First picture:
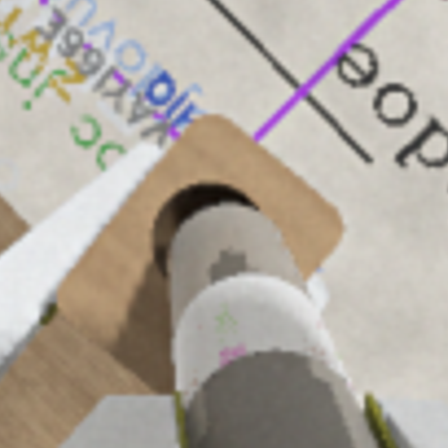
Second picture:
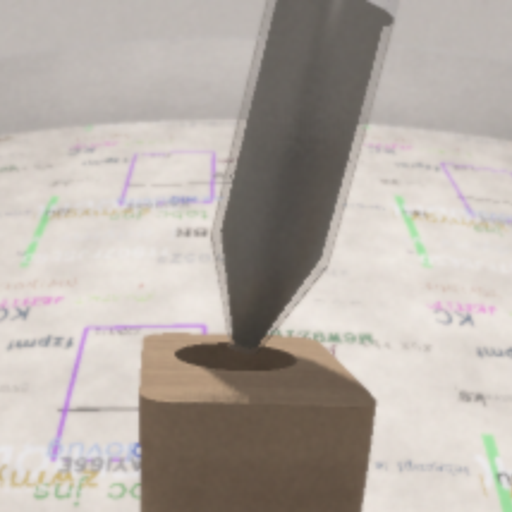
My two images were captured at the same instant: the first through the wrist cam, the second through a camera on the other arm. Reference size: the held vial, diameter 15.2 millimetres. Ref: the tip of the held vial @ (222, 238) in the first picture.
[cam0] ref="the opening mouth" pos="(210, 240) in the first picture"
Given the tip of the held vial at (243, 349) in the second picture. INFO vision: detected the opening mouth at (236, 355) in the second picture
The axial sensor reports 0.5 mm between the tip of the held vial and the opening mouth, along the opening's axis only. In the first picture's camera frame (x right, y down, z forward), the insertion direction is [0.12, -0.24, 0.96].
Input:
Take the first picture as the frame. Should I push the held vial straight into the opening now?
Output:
No. Tilt the held vial's back end 6° to the left and 10° toward the top of the picture, pivoting on its tip. Move the held vial 1.7 mm to the left. Then push it straight in.
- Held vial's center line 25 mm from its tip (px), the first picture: (235, 289)
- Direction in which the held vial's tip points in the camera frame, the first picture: [0.00, -0.40, 0.91]
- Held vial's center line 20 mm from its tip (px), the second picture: (281, 202)
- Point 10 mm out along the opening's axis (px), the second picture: (238, 279)
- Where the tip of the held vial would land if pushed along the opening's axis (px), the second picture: (243, 353)
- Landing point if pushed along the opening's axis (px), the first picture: (222, 238)
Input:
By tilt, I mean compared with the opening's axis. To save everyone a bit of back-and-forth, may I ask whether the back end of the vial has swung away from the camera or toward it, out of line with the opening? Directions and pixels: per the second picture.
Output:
Toward
